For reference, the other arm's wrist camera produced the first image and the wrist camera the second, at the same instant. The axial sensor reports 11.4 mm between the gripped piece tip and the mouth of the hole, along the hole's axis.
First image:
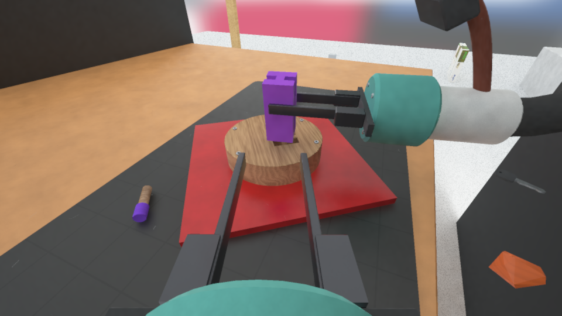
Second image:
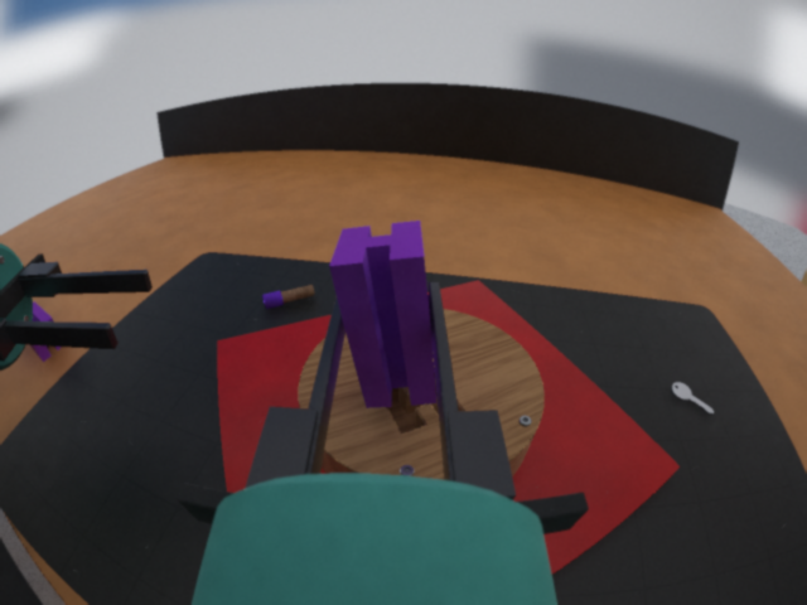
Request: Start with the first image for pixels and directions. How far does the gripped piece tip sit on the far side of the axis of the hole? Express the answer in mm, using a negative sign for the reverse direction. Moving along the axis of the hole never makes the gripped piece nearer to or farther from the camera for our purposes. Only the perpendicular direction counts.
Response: -8.8
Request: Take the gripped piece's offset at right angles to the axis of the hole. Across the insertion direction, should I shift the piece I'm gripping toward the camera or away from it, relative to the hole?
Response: I should shift it away from the camera.
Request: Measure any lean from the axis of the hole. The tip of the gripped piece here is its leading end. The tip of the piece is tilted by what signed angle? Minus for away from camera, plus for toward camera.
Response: -7°
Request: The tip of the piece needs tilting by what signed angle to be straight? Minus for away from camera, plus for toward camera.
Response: +7°
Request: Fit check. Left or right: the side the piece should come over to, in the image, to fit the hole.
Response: Right
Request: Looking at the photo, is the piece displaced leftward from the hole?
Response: Yes
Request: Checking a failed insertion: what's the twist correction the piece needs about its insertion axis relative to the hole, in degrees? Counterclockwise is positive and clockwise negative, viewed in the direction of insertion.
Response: 23°
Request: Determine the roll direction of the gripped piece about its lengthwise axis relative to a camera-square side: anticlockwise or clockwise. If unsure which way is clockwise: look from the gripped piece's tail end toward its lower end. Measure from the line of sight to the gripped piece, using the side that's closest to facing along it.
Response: Clockwise
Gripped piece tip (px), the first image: (281, 133)
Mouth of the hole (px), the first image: (284, 137)
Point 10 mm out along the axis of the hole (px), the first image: (284, 131)
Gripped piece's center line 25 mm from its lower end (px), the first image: (281, 118)
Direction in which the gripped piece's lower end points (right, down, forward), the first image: [0.02, 0.72, 0.69]
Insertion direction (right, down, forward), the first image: [0.01, 0.80, 0.61]
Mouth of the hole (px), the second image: (418, 398)
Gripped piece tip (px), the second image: (401, 380)
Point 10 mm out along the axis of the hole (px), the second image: (419, 385)
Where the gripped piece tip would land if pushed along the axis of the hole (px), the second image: (401, 395)
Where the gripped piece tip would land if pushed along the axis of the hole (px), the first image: (281, 140)
